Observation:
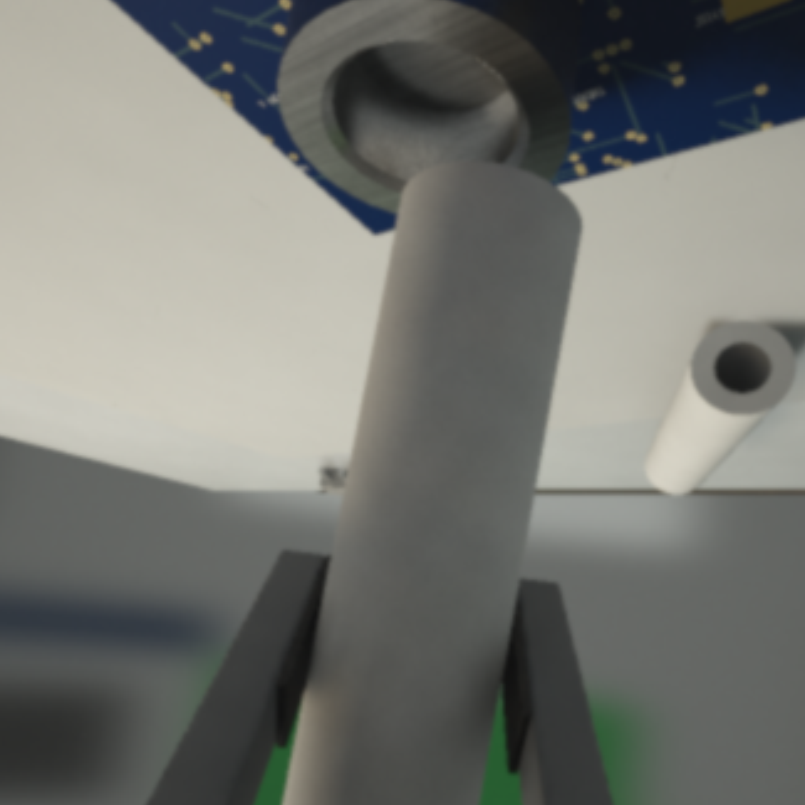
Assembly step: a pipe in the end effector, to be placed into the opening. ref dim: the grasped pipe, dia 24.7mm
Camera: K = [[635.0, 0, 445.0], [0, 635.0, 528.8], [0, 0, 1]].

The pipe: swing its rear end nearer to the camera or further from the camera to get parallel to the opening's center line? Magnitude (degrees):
4° nearer

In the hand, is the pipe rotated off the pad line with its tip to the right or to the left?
right

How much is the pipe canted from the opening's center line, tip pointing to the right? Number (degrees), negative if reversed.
4

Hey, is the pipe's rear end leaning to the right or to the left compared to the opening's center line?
left

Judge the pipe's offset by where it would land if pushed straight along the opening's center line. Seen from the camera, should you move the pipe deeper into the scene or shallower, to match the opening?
Shallower

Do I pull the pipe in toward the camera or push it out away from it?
Pull it in toward the camera, 1 mm.

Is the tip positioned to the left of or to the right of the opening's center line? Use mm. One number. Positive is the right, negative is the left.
10

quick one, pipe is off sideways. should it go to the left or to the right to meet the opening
to the left
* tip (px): [490, 220]
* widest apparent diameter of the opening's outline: 191 px
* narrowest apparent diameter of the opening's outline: 137 px
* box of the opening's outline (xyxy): [331, 50, 518, 193]
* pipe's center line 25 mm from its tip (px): [457, 400]
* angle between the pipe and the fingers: 60°
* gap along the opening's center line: 11 mm
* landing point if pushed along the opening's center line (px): [499, 148]
